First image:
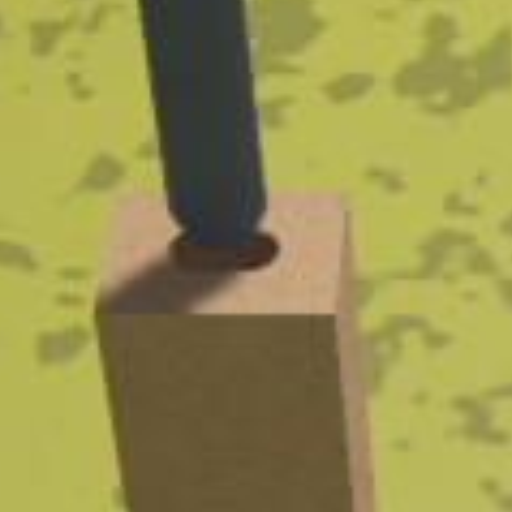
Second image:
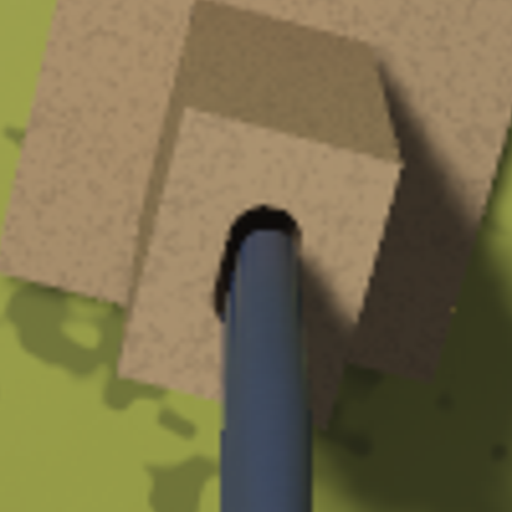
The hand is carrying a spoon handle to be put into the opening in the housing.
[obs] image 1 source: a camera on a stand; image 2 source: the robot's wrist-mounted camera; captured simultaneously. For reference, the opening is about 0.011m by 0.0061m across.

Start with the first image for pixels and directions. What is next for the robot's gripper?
It's lined up and straight, so slide it straight in.
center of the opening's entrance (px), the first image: (222, 250)
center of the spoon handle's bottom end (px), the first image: (221, 239)
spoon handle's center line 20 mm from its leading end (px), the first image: (200, 71)
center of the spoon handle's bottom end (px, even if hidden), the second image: (260, 275)
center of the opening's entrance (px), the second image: (257, 271)
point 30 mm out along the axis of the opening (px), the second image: (259, 370)
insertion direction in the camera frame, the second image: [-0.01, -0.36, 0.93]
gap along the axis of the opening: 2 mm
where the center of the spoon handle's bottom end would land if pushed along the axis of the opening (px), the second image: (260, 270)
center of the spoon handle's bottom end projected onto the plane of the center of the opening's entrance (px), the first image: (223, 251)
